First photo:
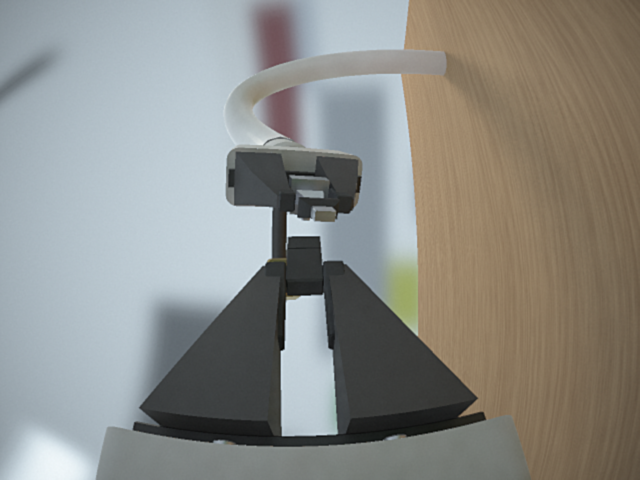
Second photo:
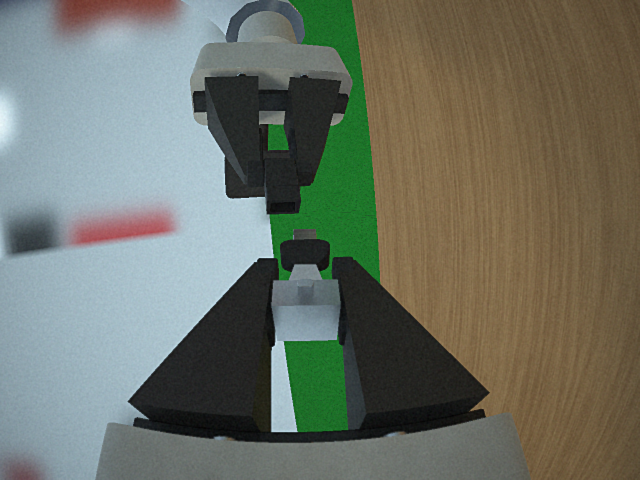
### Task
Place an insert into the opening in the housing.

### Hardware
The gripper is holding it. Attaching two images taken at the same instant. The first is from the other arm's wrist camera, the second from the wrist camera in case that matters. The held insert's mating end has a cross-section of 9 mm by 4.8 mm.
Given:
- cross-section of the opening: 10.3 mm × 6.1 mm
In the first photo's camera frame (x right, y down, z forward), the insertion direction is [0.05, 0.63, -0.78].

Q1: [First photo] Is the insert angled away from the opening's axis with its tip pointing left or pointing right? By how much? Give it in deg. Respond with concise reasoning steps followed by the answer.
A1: Tip at (325, 216)
30 mm back along its center line: (311, 199)
If it were straight, that would be at (321, 181)
The difference has a component of 11.1 px left
At about 2.05 px/mm, that's 11.1 / 2.05 = 5.4 mm
Its rear end leans asin(5.4 / 30) = 10° that way, so its tip points right
Answer: 10 degrees right
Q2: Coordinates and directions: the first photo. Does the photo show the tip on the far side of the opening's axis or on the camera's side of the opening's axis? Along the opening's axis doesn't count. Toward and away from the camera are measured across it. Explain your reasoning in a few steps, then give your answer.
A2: Tip at (325, 216), opening at (304, 244)
Gap along the axis ≈ 6.5 mm
Pushed straight in, it lands at (326, 225)
Its miss has a component of 17.2 px towards the camera
Scale that way ≈ 2.0 px/mm
Offset = 17.2 / 2.0 = 8.6 mm
Answer: Camera's side
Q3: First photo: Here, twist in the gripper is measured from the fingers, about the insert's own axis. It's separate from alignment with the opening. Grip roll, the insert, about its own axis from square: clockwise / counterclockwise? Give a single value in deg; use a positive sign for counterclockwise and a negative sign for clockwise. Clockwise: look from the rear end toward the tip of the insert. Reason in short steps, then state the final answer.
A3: Across its tip, its midline runs from (314, 216) to (335, 216)
Square in the fingers, that would run from (314, 216) to (335, 216)
So it's rolled about 0°
Answer: 0
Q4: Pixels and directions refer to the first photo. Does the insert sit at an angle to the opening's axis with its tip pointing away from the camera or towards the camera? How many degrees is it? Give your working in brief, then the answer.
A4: Tip at (325, 216)
30 mm back along its center line: (311, 199)
If it were straight, that would be at (321, 181)
The difference has a component of 15.5 px away from the camera
At about 1.77 px/mm, that's 15.5 / 1.77 = 8.8 mm
Its rear end leans asin(8.8 / 30) = 17° that way, so its tip points towards the camera
Answer: 17 degrees towards
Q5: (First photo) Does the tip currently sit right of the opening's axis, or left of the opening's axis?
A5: Right
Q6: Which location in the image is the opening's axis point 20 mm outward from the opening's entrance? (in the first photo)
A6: (303, 216)
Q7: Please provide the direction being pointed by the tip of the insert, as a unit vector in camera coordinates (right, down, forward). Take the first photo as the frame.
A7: [0.22, 0.35, -0.91]
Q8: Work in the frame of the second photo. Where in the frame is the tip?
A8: (304, 233)
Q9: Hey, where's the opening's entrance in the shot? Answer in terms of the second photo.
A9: (283, 207)
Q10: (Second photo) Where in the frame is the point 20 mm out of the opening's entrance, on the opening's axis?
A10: (289, 251)
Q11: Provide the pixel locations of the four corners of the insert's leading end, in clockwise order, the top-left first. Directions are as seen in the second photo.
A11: (293, 229), (315, 228), (315, 237), (294, 237)
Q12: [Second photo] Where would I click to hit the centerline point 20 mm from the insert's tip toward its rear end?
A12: (305, 268)
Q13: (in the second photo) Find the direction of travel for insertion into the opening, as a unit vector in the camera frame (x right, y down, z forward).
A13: [-0.16, -0.84, 0.52]
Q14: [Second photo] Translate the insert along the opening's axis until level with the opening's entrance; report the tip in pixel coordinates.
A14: (302, 220)
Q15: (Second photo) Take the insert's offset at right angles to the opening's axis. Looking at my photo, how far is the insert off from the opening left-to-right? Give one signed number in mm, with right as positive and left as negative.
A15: +6.8 mm
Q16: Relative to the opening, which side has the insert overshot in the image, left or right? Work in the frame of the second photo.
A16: Right
